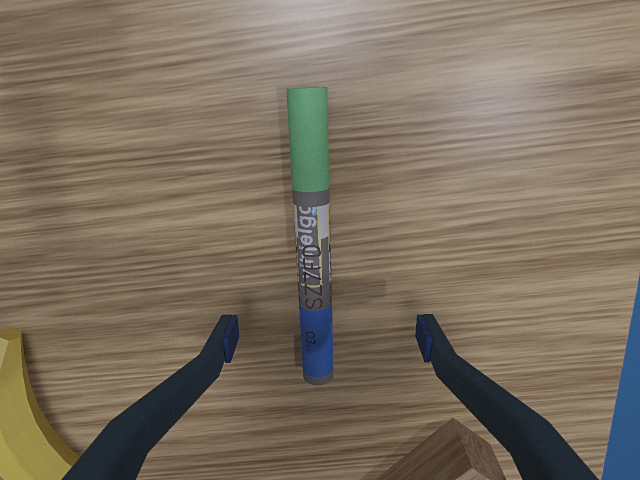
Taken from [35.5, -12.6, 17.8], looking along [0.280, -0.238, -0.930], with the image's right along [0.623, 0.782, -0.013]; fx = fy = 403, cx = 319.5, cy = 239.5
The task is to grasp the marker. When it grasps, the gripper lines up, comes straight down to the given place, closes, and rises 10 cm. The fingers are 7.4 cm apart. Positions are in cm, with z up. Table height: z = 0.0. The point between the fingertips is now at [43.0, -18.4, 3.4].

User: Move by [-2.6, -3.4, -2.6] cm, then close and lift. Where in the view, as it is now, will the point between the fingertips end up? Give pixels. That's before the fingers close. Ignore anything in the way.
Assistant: [236, 295]

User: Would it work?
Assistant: No.
